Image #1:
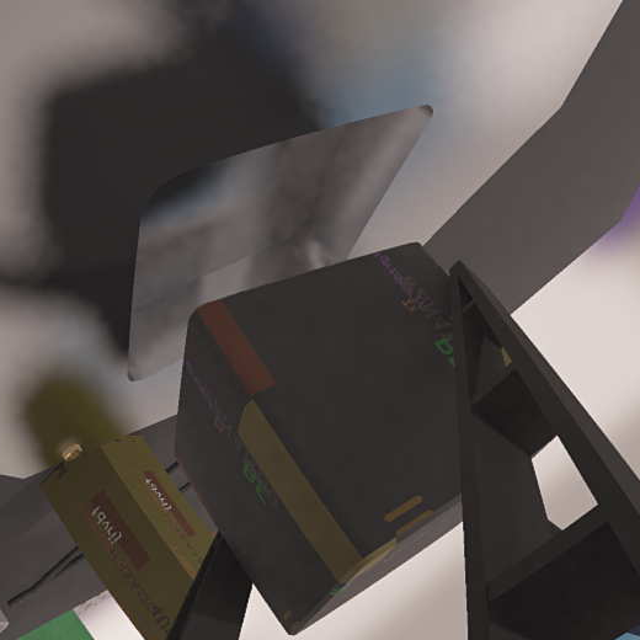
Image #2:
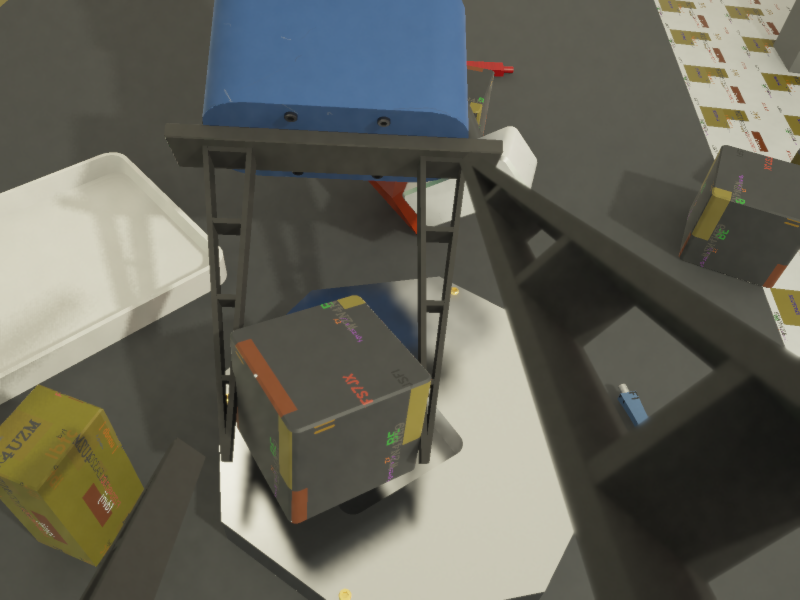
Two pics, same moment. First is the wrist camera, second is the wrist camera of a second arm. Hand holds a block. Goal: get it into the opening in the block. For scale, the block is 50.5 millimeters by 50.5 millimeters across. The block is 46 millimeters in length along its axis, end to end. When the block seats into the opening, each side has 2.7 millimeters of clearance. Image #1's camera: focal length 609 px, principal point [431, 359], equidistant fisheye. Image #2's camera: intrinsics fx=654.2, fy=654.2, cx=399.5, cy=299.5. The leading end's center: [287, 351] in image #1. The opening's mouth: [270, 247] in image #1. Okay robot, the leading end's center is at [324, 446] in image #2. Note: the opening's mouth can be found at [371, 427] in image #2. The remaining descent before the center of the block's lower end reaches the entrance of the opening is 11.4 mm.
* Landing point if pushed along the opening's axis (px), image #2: [325, 461]
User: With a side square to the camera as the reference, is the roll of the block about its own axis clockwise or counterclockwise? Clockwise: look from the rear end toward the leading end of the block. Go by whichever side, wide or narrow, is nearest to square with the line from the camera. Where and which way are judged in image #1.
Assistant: Clockwise
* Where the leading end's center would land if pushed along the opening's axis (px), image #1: [256, 309]
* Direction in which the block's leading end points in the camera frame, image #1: [-0.60, -0.75, 0.28]
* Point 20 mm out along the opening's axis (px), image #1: [339, 334]
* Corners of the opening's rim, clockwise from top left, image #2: [276, 408], [391, 351], [468, 446], [347, 520]
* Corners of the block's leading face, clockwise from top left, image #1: [191, 307], [418, 240], [347, 378], [174, 454]
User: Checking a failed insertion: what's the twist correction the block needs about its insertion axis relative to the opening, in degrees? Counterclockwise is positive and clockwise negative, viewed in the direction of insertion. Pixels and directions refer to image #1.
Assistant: 2°
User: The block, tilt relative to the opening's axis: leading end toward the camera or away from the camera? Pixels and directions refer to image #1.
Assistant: Away
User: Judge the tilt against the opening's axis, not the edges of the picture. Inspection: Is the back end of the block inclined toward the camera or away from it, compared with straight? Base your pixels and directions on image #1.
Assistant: The back end is inclined 11° toward the camera.
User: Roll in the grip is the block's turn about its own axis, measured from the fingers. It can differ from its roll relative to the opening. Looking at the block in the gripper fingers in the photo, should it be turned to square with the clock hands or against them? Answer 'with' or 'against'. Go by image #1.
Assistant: with
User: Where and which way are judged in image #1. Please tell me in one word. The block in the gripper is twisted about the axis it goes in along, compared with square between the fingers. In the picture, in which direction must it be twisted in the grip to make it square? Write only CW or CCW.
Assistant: CW
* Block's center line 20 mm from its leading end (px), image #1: [342, 429]
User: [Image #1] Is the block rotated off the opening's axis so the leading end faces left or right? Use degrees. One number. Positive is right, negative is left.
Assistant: +2
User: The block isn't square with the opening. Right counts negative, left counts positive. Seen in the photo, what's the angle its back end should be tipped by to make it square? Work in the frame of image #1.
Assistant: -2°
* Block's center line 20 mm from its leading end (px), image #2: [326, 409]
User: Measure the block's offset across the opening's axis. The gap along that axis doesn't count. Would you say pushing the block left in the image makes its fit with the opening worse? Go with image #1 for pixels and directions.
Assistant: Yes
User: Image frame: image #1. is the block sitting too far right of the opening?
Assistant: no
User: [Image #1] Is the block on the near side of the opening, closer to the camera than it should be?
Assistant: No
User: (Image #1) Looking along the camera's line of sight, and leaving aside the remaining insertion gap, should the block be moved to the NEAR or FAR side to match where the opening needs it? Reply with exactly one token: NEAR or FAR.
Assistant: NEAR
